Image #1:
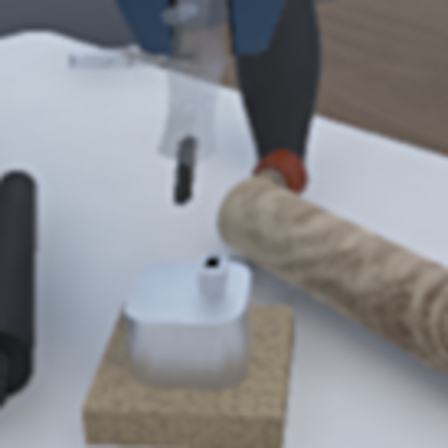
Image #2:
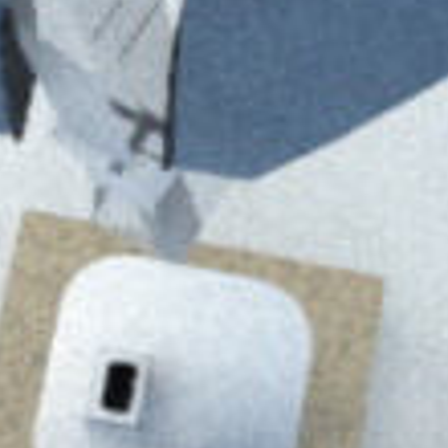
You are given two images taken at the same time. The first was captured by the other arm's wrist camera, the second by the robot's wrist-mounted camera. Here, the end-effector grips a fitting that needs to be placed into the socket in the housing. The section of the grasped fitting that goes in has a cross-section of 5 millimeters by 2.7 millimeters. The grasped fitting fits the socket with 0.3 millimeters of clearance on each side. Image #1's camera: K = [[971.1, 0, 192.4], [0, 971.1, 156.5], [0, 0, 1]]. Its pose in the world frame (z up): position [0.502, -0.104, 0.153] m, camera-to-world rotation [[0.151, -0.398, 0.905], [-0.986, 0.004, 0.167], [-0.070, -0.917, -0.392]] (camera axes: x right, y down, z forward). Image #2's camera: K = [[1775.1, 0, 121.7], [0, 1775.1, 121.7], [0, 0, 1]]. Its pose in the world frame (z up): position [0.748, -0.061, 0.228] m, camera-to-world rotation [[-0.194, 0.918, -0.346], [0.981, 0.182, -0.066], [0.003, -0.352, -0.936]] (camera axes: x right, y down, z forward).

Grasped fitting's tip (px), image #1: (182, 201)
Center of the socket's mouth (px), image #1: (212, 262)
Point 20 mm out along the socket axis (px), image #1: (207, 188)
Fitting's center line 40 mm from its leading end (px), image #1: (198, 31)
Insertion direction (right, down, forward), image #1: [0.07, 0.92, 0.39]
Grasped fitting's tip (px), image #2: (180, 239)
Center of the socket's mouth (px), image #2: (119, 386)
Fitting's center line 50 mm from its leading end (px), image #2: (94, 27)
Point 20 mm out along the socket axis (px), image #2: (119, 343)
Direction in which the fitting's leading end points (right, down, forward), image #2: [0.16, 0.37, 0.91]
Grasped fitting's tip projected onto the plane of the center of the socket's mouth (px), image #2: (173, 297)
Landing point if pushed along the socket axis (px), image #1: (189, 285)
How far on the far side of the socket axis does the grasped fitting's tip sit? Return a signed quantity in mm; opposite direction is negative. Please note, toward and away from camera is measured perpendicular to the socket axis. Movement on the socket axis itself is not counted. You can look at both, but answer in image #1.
-10.2
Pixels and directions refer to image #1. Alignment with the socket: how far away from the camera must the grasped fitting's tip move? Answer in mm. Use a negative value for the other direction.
10.2
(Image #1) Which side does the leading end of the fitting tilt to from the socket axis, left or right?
Left
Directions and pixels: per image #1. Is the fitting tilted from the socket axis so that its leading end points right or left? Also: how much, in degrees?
Left, 9 degrees
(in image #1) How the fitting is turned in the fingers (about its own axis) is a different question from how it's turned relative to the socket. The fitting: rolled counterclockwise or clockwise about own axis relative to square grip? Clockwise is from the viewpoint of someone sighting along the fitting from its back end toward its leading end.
Clockwise
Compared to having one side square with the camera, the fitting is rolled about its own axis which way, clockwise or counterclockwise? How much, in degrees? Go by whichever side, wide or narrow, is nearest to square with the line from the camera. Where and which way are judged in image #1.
Unclear from this view: somewhere between 80 degrees clockwise and 11 degrees clockwise. A closer look or another angle would help.
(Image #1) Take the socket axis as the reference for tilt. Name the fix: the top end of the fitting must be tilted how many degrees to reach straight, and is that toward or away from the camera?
2 degrees away from the camera
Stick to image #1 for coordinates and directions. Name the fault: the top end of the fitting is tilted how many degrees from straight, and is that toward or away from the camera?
2 degrees toward the camera
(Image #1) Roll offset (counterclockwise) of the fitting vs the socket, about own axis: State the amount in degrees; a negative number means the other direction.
-22
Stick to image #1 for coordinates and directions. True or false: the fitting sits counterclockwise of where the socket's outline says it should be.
False.
